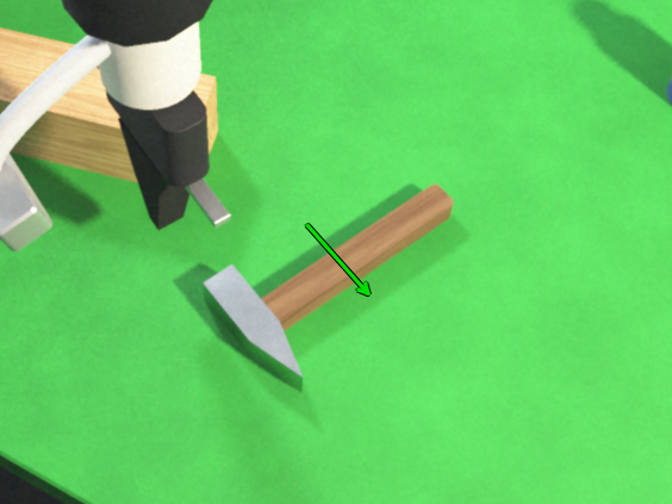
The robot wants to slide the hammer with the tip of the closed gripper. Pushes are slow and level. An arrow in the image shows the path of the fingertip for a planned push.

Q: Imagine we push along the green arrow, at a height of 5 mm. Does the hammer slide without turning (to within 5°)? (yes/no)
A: no
